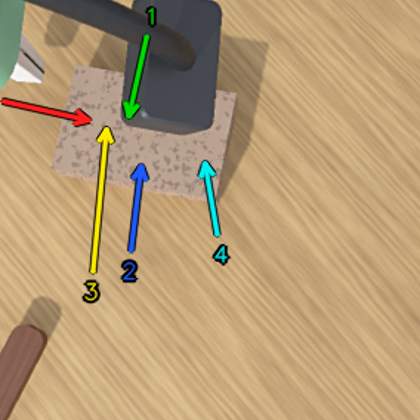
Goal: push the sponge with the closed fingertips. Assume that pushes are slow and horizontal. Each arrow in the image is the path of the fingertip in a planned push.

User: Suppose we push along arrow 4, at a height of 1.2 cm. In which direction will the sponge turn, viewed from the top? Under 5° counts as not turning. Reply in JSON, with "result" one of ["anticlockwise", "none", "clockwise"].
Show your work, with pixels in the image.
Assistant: The push goes from (217, 234) to (205, 163).
In the image, it goes mostly up.
The center of mass is at (147, 134).
The push's line passes right of the center of mass.
Pushing up, right of the center of mass, turns it counterclockwise.
Answer: {"result": "anticlockwise"}
